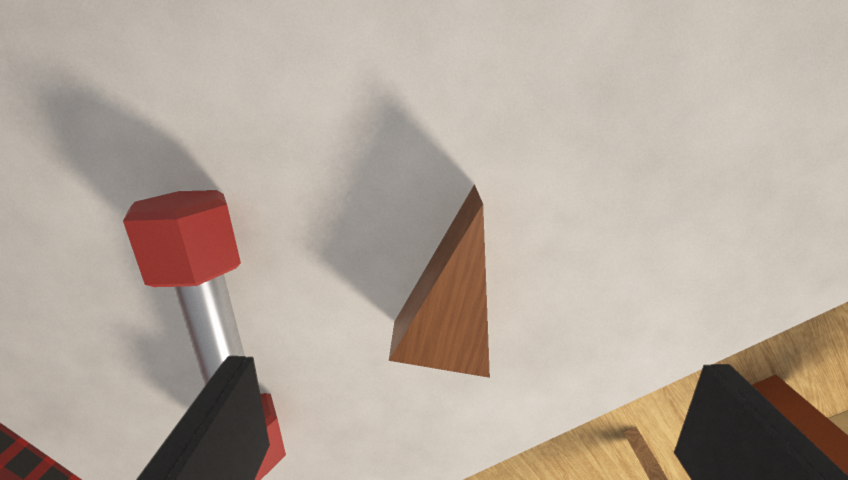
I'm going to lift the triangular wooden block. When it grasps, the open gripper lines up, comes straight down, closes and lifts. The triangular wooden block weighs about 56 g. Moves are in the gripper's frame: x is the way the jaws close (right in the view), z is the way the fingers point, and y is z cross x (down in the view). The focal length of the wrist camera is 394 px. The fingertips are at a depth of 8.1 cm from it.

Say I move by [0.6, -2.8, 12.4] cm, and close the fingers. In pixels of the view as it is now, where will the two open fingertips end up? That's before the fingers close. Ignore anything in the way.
[369, 158] and [554, 160]

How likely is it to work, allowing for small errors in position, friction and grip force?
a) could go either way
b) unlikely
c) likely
b

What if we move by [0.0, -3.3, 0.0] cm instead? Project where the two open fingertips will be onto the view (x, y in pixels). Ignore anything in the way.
[235, 256] and [736, 263]

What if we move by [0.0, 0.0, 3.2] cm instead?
[307, 317] and [618, 322]

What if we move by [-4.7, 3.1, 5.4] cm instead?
[204, 354] and [443, 358]
